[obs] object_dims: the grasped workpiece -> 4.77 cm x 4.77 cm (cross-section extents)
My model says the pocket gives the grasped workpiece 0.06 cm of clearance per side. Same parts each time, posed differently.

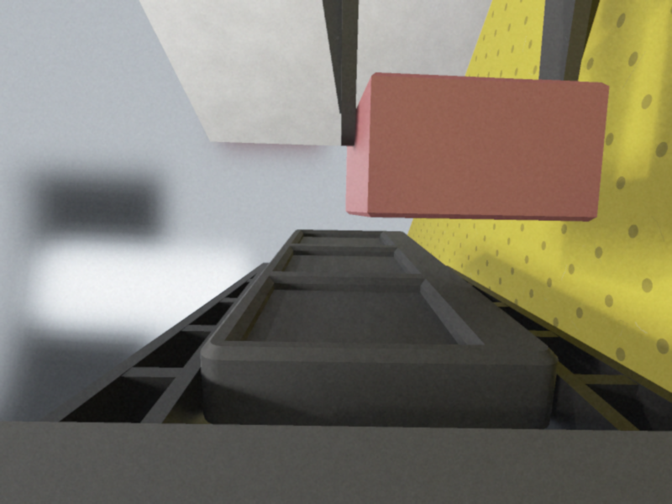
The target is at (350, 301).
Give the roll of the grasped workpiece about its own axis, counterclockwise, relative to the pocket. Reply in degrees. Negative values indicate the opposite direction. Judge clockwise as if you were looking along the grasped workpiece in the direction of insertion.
4
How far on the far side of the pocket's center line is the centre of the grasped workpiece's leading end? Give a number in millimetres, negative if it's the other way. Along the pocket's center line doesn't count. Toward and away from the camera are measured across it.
6
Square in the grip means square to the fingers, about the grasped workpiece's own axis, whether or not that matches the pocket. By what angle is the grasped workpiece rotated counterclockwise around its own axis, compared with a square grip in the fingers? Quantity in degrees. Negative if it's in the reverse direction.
4
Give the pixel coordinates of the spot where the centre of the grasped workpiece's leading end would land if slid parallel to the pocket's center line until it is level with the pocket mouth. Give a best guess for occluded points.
(437, 301)

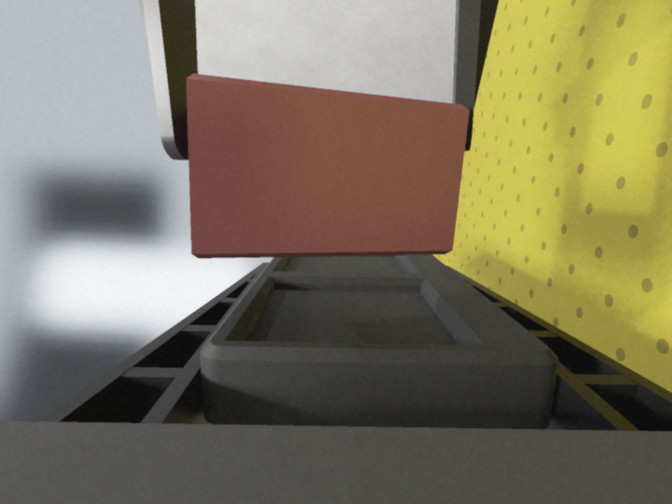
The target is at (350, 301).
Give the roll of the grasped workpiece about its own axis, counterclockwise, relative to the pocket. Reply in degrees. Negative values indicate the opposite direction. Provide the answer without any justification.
17
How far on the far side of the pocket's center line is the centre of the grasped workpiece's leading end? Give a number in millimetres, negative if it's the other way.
-10
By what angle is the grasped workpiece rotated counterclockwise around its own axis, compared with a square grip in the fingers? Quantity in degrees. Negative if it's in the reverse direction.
31
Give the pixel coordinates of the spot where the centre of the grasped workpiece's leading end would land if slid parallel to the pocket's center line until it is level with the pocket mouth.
(305, 313)

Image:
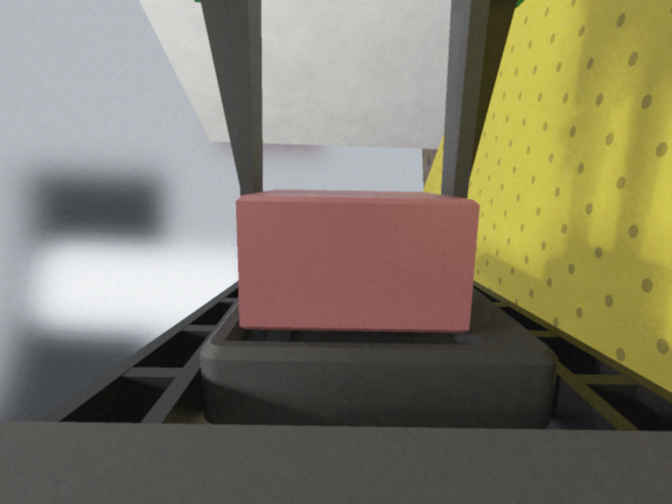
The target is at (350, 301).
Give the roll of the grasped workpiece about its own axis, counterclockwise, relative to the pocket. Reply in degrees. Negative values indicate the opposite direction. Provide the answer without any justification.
0
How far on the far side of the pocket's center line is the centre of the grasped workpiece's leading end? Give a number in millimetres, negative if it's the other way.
0
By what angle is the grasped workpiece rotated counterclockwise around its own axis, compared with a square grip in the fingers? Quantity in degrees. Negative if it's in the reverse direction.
0
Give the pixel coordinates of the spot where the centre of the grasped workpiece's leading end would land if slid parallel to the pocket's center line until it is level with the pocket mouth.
(350, 301)

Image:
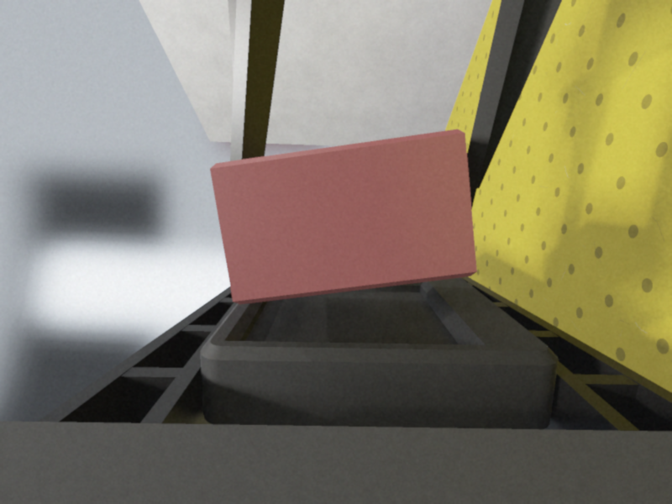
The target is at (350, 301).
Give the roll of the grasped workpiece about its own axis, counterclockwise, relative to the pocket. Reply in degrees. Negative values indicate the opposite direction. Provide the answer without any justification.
-2
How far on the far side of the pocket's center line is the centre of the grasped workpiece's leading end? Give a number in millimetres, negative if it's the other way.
-4
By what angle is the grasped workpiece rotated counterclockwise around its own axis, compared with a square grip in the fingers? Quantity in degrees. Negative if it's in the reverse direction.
18
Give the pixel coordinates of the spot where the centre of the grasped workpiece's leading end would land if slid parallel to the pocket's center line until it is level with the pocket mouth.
(351, 306)

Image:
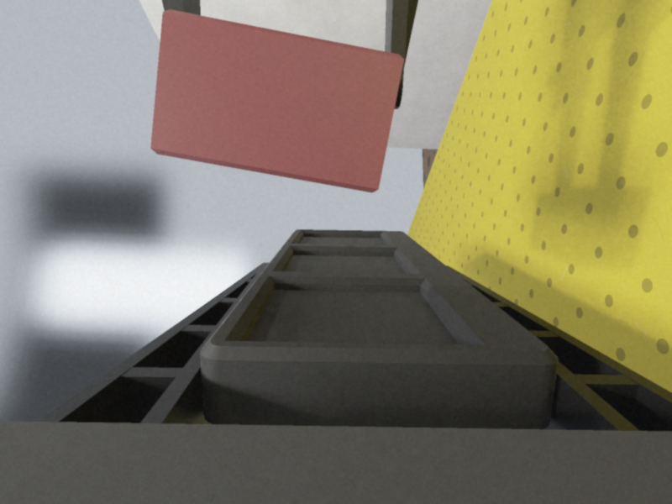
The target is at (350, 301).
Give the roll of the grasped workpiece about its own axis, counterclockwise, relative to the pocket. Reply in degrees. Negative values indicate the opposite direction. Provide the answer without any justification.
1
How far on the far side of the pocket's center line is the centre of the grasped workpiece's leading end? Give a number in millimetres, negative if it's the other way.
7
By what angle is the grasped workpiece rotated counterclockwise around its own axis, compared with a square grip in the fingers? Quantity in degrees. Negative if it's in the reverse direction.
0
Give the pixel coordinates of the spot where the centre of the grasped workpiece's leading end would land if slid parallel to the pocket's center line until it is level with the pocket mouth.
(281, 293)

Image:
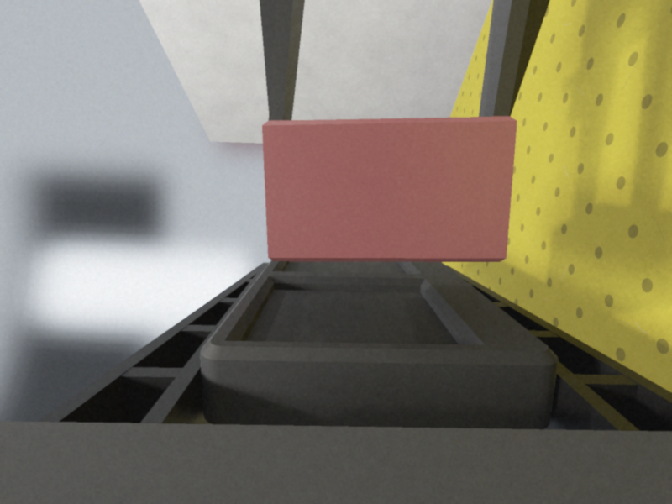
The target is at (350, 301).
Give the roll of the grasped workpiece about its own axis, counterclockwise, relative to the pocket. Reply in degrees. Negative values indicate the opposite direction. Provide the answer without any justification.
-3
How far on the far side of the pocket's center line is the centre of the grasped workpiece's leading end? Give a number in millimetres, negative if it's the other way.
1
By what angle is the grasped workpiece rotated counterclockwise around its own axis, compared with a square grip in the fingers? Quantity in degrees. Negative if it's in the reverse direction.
0
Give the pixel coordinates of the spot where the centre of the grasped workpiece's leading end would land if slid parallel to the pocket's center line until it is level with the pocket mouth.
(376, 301)

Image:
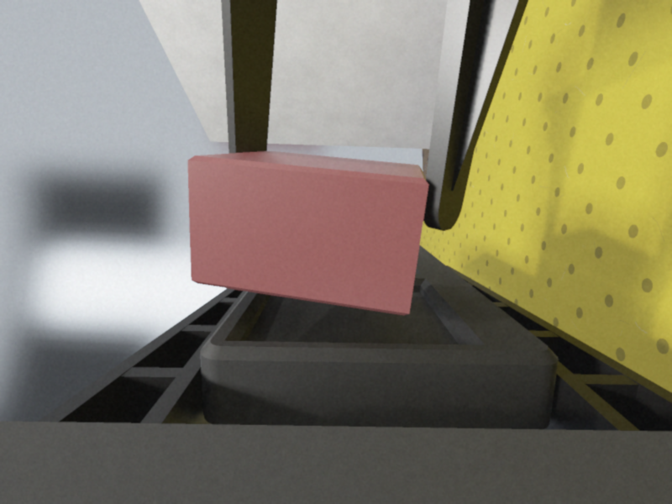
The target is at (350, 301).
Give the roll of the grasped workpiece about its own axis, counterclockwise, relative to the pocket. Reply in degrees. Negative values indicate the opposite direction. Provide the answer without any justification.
-10
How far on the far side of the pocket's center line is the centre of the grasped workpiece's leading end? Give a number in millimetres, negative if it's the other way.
2
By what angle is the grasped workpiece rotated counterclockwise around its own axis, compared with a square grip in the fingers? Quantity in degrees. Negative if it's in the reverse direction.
31
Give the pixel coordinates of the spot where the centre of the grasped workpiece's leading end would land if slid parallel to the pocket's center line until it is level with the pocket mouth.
(319, 298)

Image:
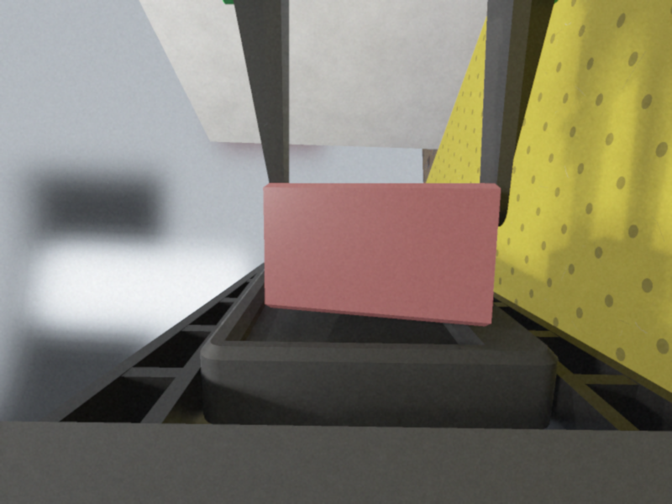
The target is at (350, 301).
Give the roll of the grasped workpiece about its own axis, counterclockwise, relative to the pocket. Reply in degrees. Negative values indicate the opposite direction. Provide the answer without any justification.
-15
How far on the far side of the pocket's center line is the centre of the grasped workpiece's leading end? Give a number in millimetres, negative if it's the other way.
1
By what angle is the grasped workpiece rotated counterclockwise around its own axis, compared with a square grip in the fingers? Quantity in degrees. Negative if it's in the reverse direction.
-15
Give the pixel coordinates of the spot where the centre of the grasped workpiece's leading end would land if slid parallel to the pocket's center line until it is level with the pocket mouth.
(384, 301)
